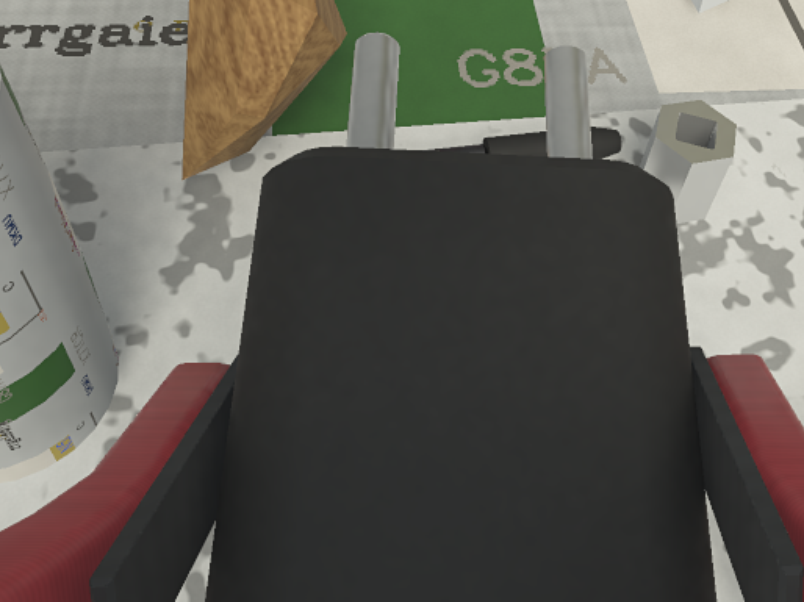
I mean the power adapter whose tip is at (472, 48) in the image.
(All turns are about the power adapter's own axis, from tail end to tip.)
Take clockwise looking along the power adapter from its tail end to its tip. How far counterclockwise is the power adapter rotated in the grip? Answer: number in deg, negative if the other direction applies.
-8

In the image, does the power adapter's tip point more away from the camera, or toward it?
Away
